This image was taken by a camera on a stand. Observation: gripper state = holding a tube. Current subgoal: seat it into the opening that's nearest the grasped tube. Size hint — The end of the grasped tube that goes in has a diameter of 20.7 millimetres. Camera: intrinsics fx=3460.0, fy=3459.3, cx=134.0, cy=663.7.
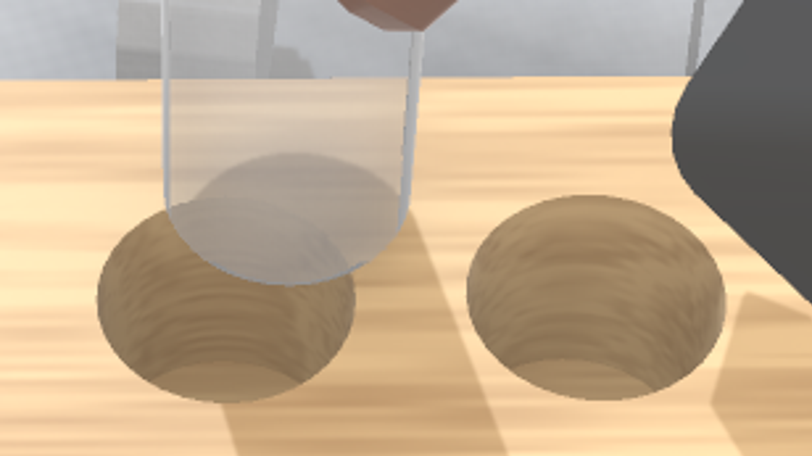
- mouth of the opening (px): (226, 298)
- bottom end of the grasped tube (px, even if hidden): (286, 194)
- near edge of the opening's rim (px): (222, 403)
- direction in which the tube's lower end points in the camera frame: [0.01, 0.52, 0.85]
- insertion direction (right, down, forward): [0.01, 0.52, 0.85]
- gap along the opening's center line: 0.002 m
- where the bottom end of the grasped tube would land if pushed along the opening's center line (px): (285, 213)

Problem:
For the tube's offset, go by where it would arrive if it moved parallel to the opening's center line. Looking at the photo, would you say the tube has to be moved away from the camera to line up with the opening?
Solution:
No

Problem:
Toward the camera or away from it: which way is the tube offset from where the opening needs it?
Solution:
Away

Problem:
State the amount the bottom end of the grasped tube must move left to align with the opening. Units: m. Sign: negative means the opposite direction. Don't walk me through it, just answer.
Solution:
+0.005

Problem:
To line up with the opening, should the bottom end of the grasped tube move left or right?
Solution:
left
